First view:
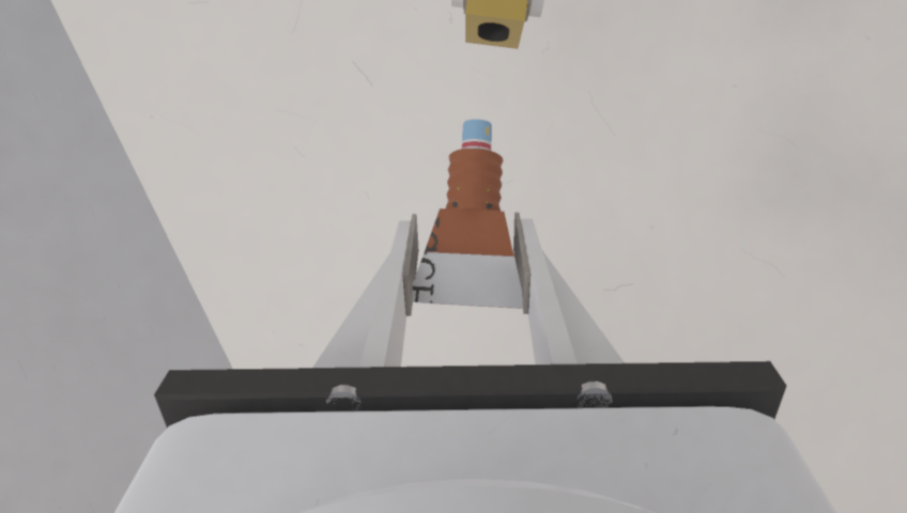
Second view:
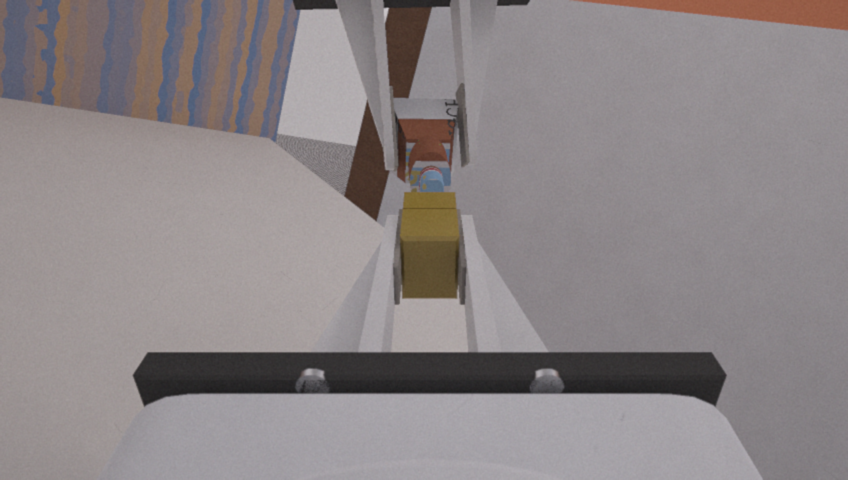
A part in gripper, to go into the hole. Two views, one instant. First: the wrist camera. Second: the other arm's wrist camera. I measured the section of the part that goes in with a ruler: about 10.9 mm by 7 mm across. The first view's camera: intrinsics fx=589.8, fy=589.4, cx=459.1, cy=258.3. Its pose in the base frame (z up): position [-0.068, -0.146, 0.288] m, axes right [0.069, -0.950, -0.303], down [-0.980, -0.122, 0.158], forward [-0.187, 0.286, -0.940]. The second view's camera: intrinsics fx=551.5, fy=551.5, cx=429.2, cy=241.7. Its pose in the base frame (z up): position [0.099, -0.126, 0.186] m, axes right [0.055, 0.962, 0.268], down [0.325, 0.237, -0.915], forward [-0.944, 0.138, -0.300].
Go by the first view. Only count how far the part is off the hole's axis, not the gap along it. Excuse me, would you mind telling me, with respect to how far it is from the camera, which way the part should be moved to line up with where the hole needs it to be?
Nearer the camera
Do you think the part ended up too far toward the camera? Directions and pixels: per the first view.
No
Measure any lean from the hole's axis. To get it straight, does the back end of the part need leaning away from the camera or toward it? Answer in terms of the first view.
Away from the camera
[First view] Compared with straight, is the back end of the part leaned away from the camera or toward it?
Toward the camera
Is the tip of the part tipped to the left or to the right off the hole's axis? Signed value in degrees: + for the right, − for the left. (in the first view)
-4.2
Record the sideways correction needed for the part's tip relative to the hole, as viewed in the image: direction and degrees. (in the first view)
Right, 4.2°
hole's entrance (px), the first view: (493, 32)
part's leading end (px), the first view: (477, 126)
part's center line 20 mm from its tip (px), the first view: (473, 208)
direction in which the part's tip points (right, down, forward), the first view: [0.06, -0.99, 0.09]
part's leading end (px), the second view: (432, 193)
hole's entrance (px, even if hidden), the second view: (429, 221)
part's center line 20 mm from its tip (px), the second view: (427, 164)
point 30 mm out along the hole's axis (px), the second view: (429, 176)
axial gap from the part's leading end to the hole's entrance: 21.8 mm
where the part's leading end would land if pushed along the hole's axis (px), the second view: (432, 228)
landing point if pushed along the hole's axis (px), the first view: (489, 35)
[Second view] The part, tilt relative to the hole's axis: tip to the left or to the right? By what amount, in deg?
4.2 degrees right
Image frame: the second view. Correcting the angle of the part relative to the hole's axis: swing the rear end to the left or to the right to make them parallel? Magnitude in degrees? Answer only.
4.2 degrees right
